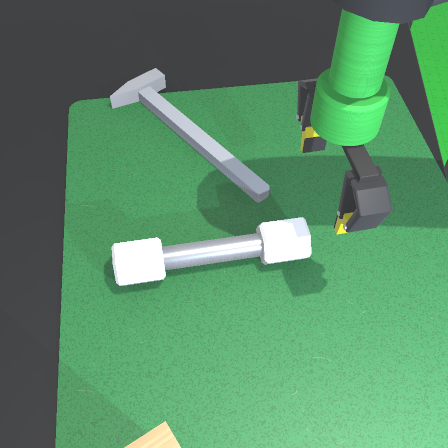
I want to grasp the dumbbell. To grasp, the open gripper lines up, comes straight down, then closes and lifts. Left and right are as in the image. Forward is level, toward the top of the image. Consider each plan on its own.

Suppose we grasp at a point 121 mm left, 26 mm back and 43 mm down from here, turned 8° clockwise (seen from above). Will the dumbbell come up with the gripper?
No.

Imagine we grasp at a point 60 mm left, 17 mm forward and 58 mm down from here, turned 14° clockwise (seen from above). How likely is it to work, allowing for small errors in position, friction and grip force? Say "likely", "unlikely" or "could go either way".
unlikely

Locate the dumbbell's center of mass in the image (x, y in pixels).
(212, 251)

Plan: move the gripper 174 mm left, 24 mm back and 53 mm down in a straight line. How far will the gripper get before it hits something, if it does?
All the way

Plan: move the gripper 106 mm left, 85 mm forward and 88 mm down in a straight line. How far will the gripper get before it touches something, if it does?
About 77 mm
